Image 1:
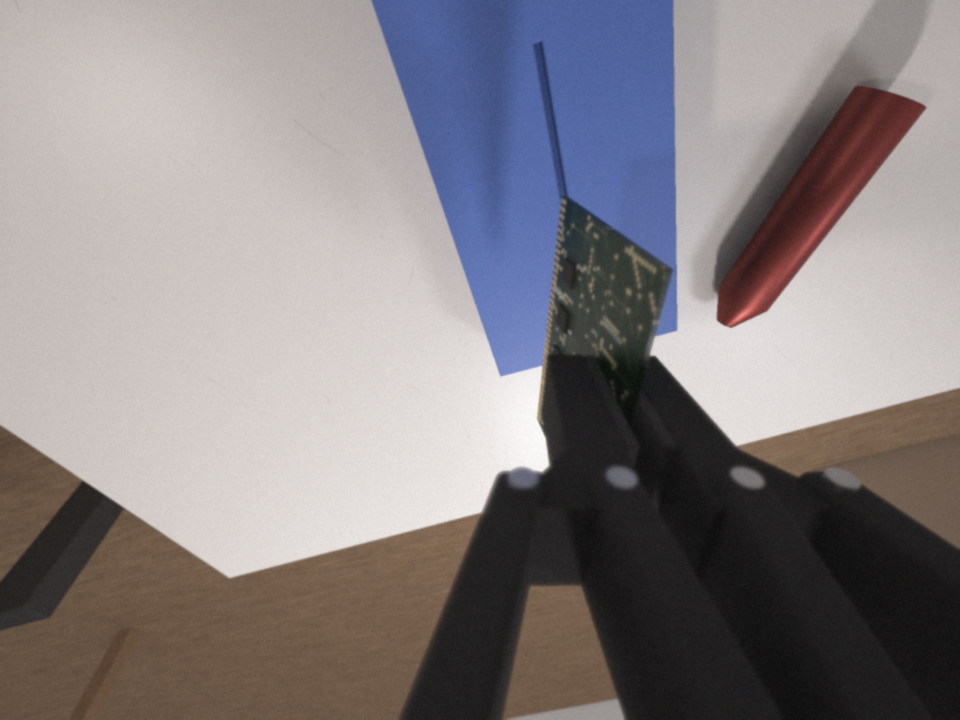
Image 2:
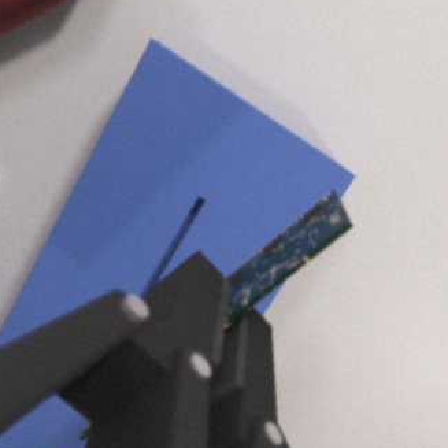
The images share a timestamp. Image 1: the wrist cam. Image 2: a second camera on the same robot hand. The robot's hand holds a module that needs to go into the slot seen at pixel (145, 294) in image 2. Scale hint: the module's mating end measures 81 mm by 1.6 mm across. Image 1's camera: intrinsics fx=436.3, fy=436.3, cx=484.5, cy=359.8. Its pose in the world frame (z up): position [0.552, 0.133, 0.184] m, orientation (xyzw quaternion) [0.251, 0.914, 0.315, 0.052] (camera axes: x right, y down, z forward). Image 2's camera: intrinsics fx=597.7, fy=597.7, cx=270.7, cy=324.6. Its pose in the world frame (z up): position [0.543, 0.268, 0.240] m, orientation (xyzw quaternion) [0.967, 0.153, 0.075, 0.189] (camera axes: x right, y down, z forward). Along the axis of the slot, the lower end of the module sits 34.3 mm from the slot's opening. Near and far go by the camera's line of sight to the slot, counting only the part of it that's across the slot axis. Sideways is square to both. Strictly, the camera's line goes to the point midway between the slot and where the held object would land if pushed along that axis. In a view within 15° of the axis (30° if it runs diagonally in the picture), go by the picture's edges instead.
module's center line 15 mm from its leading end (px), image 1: (564, 348)
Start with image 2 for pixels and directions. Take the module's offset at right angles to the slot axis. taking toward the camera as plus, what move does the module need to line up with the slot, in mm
-22.8 mm
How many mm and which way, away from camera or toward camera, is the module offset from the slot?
22.8 mm toward the camera.
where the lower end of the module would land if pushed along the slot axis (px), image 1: (533, 277)
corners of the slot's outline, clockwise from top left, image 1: (534, 47), (543, 44), (582, 283), (575, 285)
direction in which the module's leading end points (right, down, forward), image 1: [-0.19, -0.55, 0.82]
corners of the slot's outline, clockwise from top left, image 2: (197, 199), (203, 203), (98, 379), (92, 376)
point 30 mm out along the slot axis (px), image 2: (135, 326)
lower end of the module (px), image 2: (231, 276)
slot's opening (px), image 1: (561, 184)
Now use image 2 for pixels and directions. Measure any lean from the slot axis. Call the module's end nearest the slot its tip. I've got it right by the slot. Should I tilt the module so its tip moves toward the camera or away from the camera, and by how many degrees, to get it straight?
Tip toward the camera, 2°
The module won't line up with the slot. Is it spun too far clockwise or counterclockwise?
It's spun 17° too far clockwise.
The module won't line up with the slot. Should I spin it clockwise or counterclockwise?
Spin it 17° counterclockwise.
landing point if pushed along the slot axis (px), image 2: (228, 246)
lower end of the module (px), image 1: (549, 324)
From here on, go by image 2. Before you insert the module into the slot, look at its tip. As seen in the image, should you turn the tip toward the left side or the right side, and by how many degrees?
The left side, 8 degrees
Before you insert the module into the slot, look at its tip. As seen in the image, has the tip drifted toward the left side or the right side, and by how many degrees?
The right side, 8 degrees
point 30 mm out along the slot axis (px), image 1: (583, 213)
